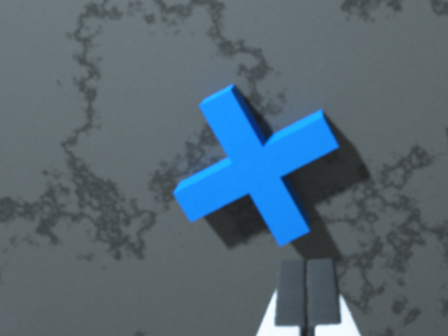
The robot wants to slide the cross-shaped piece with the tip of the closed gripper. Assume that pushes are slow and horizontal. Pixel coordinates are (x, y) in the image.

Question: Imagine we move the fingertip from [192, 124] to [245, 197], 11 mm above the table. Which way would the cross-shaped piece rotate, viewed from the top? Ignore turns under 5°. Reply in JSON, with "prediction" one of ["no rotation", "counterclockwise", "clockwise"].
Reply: {"prediction": "counterclockwise"}
